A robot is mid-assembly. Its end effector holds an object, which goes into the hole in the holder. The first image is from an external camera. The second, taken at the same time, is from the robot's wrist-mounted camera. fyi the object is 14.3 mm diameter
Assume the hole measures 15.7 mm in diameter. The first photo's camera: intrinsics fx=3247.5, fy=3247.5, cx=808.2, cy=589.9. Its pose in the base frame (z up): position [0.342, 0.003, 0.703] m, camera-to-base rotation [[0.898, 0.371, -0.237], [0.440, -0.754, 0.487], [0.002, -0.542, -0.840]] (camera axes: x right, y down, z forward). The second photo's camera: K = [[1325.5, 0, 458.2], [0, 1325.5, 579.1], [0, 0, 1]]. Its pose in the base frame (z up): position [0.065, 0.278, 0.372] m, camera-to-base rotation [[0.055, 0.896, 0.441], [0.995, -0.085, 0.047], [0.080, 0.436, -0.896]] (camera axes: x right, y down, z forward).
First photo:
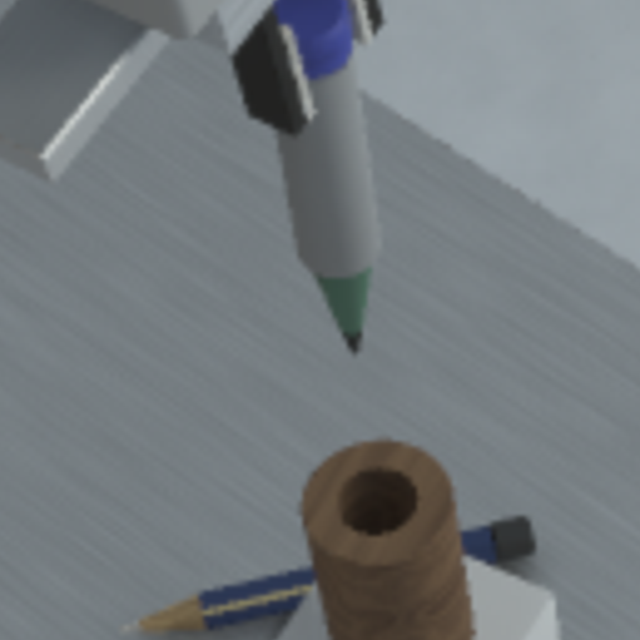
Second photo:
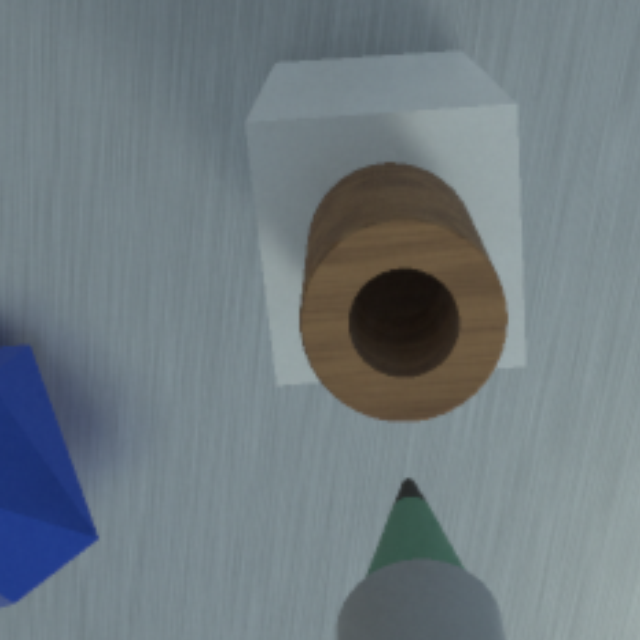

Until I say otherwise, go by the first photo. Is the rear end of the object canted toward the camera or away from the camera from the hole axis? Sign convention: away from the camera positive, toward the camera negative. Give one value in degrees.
-2
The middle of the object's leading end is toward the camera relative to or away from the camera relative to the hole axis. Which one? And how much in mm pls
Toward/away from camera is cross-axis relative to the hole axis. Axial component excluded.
Toward, 3.6 mm
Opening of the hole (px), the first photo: (377, 501)
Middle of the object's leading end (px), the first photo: (355, 350)
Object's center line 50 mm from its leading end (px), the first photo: (327, 175)
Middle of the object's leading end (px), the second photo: (408, 484)
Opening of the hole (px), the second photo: (404, 324)
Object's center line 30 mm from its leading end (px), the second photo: (419, 626)
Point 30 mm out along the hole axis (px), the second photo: (415, 389)
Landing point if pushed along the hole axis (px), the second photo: (391, 347)
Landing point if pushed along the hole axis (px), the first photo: (386, 515)
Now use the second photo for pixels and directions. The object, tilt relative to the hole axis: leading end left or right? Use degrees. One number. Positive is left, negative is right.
-1
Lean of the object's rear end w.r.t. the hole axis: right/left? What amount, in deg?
Left, 1°
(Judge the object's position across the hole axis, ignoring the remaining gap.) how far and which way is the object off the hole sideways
2.2 mm left
